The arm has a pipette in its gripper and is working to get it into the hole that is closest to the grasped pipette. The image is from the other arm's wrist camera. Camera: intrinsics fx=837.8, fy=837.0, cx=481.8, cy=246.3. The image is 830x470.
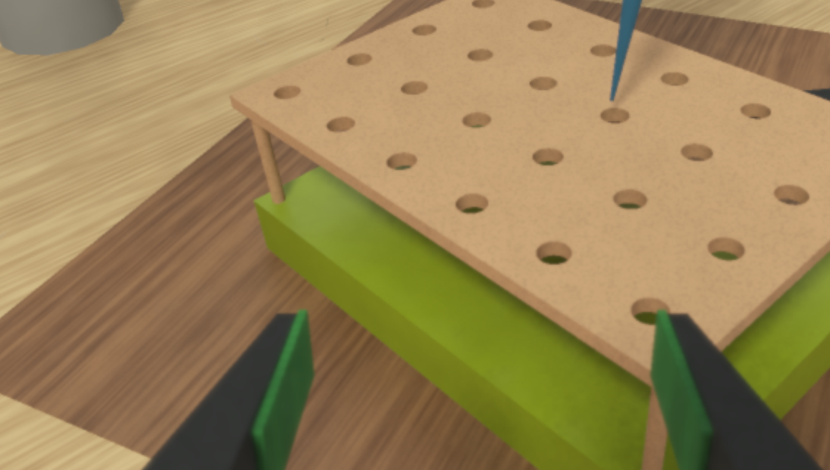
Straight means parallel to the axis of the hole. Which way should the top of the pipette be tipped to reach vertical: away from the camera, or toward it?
away
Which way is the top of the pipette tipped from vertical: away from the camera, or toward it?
toward
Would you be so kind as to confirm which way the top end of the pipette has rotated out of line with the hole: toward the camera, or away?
Toward
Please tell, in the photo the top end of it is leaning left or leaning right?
right
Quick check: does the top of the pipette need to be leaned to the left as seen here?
Yes.
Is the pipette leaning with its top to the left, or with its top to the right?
Top to the right
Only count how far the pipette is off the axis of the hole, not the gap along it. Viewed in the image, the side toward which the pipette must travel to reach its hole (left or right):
Right
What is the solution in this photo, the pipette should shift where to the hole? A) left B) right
B
